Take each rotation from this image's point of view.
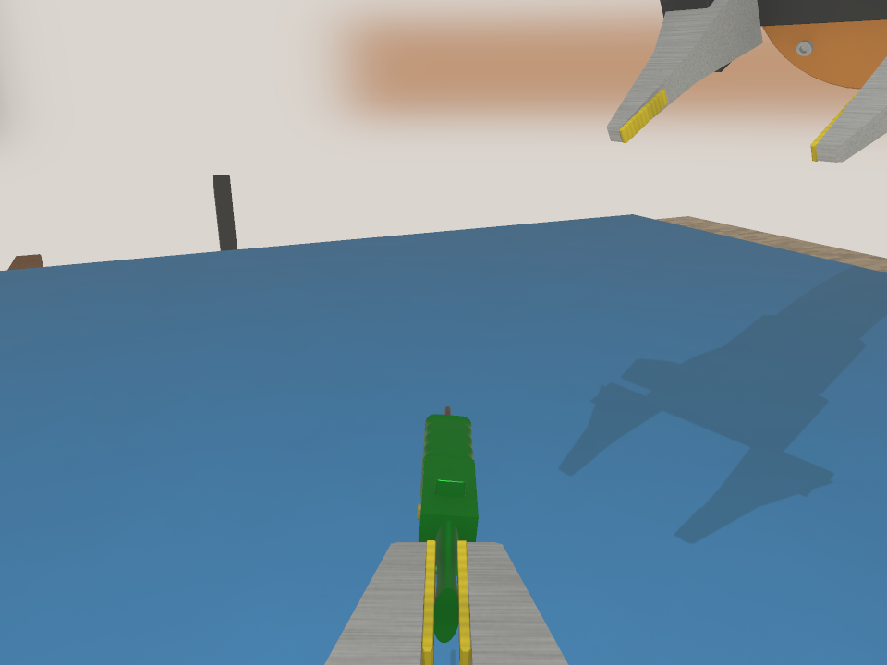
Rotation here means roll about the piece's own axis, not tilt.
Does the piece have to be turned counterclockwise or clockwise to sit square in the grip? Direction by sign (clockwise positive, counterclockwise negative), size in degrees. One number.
-5
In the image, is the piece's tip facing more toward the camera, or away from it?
Away
